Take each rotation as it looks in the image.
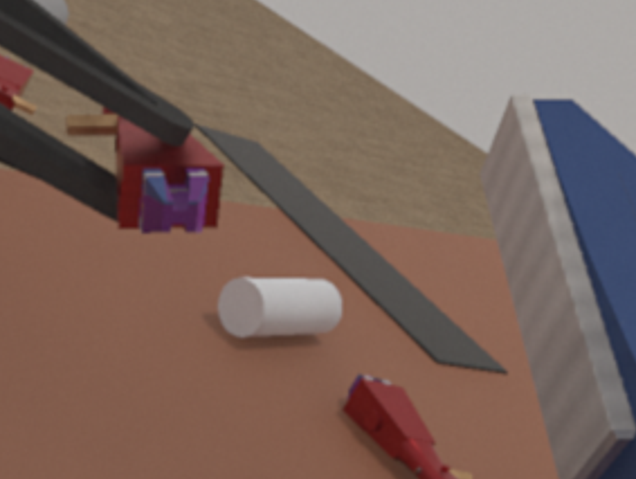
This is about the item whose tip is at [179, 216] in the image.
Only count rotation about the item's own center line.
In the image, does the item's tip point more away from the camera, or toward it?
Toward
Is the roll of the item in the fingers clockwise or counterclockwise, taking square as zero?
Counterclockwise
